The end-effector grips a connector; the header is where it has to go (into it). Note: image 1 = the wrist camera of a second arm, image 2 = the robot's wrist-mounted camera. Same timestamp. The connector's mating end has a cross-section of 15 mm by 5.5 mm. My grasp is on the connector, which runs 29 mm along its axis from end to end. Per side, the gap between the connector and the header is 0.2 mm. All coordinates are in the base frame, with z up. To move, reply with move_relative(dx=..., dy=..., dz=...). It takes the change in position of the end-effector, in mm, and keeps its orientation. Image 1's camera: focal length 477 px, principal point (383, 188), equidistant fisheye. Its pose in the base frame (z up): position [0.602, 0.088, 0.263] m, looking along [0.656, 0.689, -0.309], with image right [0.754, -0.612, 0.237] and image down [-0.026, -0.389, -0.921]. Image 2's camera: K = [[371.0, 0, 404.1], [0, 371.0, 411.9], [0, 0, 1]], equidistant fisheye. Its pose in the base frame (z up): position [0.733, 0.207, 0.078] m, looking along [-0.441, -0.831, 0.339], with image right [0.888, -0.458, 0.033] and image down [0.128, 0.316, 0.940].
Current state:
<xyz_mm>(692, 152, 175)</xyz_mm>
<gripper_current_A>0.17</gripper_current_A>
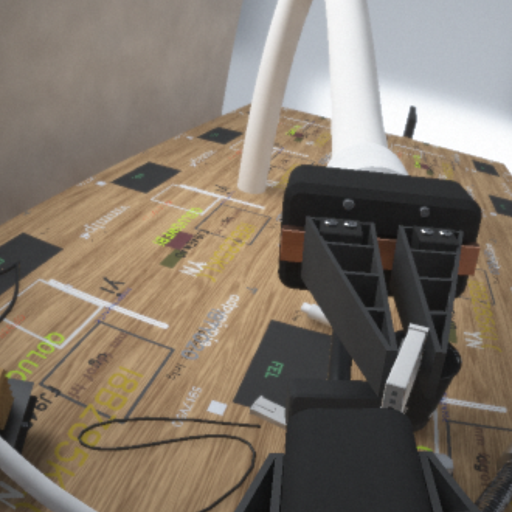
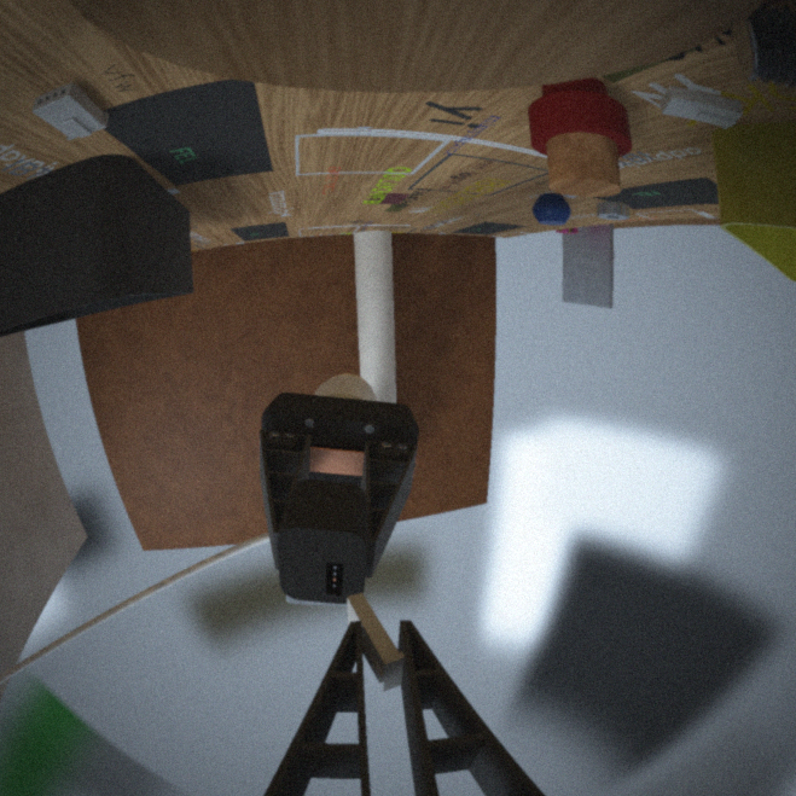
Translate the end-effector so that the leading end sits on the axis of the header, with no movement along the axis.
move_relative(dx=-6, dy=4, dz=-4)
